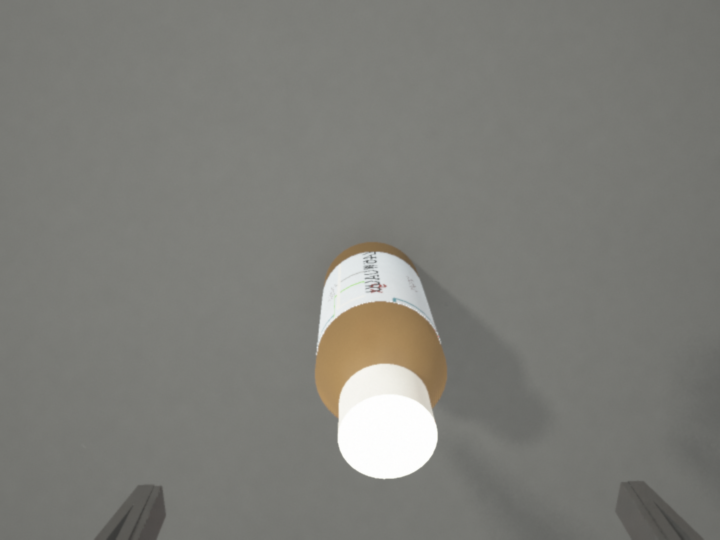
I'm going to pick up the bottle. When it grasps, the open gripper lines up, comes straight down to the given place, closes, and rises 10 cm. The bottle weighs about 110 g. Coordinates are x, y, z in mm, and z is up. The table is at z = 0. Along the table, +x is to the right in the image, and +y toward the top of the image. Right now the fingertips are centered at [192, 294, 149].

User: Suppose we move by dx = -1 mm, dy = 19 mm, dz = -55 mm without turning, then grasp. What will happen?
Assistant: The fingers miss it, and close on air.

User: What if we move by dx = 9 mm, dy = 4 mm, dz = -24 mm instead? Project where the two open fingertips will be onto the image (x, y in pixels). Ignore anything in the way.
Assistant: [224, 421] and [613, 419]

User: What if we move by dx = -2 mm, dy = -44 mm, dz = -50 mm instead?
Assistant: [218, 502] and [526, 499]

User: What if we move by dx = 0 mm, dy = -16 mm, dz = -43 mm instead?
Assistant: [213, 441] and [547, 439]

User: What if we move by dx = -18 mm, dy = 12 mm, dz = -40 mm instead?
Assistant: [135, 363] and [497, 362]

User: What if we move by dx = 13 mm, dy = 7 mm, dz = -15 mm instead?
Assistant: [234, 433] and [649, 430]

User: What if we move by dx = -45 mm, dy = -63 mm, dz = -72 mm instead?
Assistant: [118, 501] and [390, 499]

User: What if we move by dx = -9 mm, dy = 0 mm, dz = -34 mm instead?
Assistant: [168, 413] and [532, 411]

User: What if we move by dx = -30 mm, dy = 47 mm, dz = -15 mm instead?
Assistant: [21, 279] and [485, 278]
